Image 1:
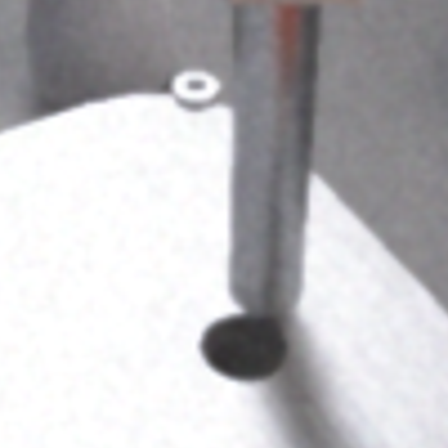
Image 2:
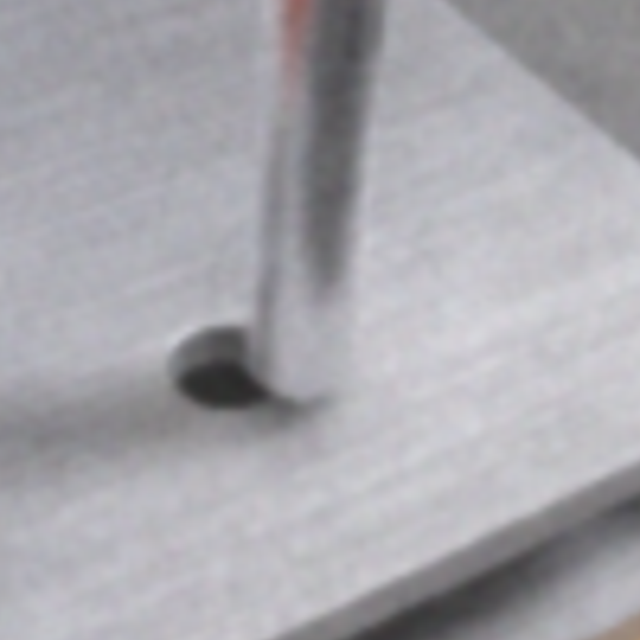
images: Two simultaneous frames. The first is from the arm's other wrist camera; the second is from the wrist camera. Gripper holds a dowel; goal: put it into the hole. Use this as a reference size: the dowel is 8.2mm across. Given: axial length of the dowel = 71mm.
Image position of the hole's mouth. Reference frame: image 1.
(242, 346)
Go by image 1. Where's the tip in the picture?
(264, 291)
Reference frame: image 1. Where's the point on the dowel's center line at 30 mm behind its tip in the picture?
(274, 66)
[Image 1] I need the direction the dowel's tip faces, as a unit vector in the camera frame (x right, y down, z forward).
[0.02, 0.86, 0.51]
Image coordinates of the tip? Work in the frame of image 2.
(300, 363)
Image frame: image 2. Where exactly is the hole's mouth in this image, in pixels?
(226, 364)
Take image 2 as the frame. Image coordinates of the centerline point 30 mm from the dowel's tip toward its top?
(322, 35)
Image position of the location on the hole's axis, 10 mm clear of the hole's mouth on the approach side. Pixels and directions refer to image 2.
(231, 264)
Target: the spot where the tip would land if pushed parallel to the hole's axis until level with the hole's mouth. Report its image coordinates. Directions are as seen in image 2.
(298, 389)
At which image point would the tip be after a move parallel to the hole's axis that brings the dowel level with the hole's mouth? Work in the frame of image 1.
(263, 309)
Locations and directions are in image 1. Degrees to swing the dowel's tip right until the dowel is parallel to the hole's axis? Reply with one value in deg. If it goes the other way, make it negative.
0.0
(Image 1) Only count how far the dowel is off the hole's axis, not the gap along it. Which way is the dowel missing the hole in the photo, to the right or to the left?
It's missing it to the right.
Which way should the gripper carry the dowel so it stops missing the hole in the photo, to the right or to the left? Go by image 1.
It should carry it to the left.
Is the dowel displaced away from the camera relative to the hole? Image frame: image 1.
Yes
